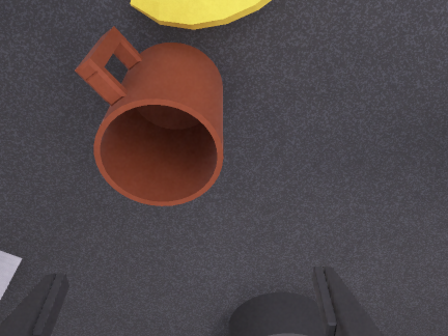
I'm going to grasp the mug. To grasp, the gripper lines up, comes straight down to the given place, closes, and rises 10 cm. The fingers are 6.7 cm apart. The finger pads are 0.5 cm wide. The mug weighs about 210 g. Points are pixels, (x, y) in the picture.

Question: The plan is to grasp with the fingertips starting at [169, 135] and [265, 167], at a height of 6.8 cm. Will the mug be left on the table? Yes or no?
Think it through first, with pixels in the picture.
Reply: Way in: clear.
The fingers overlap it by 2.6 cm from their tips.
Width at the pads: 0.3 cm
Once gripped, the pads press on it head-on.
Weight: about 210 g
Center of mass: [162, 107], 4.1 cm horizontally from the middle of where it's gripped
The pads can hold that.
Answer: No
